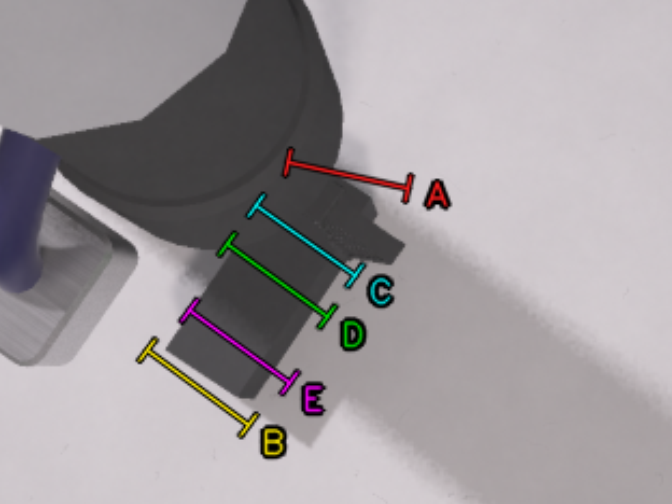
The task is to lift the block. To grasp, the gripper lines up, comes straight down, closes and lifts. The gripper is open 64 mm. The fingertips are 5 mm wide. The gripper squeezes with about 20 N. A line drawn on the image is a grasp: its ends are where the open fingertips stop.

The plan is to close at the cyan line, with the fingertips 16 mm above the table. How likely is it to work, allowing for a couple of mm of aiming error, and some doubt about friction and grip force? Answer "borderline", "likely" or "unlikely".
likely
